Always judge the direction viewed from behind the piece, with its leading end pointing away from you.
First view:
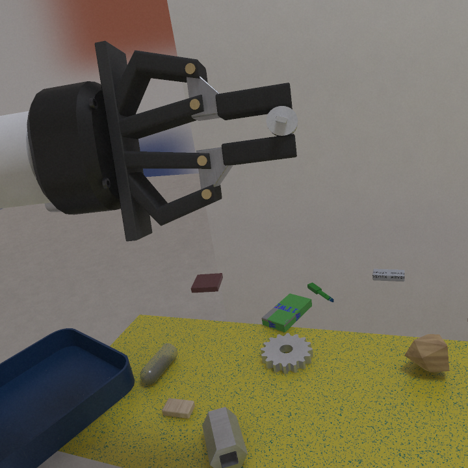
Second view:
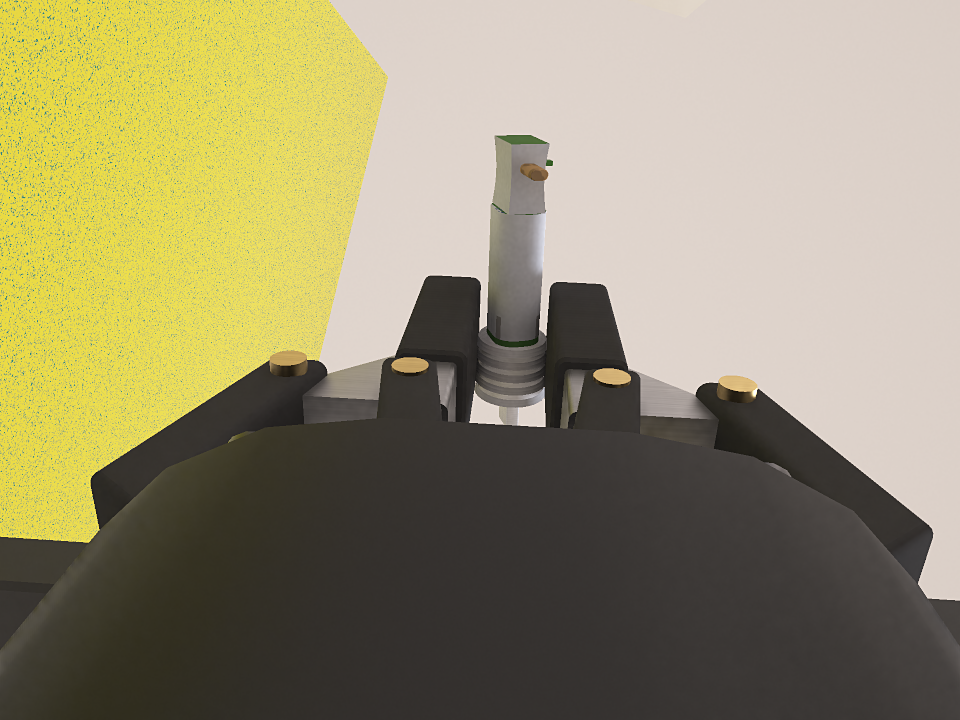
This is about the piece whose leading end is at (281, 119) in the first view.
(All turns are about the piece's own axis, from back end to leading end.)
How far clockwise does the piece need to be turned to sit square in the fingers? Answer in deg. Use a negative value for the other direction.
19
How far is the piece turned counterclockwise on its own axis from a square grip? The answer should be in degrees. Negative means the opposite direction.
19
